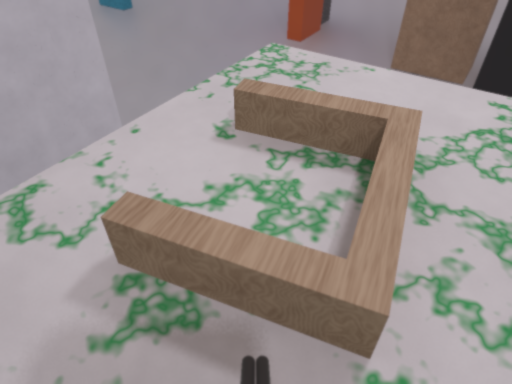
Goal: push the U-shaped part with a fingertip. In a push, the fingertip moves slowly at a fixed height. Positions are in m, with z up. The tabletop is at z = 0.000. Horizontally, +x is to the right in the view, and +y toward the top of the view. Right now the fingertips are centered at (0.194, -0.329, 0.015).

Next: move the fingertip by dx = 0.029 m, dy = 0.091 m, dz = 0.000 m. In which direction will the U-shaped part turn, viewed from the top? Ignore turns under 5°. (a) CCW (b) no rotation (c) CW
b

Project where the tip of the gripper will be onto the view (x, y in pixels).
(309, 208)

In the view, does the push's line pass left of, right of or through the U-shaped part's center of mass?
Through it

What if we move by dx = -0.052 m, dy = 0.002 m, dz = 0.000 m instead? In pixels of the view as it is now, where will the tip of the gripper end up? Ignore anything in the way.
(114, 375)

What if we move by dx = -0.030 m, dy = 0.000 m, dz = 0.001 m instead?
(174, 379)

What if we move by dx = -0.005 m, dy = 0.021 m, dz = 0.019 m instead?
(243, 300)
